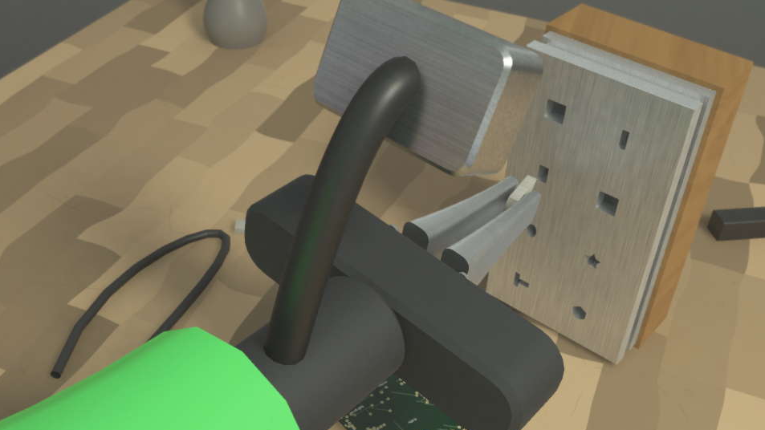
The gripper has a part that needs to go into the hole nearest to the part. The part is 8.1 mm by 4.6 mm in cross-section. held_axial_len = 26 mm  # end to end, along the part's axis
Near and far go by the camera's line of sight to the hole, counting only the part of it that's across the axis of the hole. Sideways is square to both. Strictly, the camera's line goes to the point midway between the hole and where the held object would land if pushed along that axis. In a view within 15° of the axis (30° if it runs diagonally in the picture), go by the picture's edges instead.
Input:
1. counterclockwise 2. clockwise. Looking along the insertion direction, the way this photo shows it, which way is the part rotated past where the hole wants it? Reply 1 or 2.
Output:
2

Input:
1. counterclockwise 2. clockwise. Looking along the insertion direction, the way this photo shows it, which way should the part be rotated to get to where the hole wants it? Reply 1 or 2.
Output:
1

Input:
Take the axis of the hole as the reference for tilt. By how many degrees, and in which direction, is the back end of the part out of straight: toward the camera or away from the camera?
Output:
14°, toward the camera
